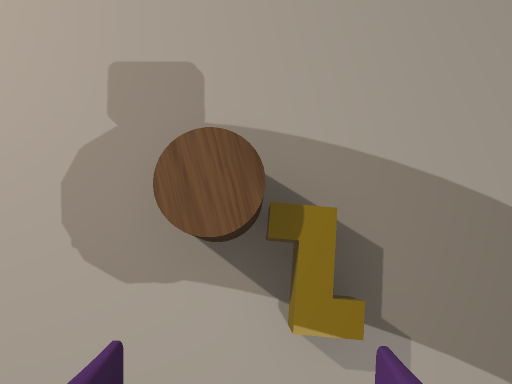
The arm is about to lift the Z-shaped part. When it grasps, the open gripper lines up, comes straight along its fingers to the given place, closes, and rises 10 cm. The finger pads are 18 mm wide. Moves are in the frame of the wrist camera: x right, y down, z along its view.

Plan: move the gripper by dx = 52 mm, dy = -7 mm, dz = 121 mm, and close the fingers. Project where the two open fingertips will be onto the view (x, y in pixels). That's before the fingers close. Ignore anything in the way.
(272, 268) and (399, 271)

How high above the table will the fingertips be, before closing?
15 mm

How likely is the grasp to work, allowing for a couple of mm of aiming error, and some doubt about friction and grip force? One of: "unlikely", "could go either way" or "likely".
likely

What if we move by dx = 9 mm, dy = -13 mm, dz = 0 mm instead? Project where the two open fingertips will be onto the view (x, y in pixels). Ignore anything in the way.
(152, 324) and (404, 329)

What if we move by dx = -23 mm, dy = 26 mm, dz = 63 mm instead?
(120, 362) and (287, 366)
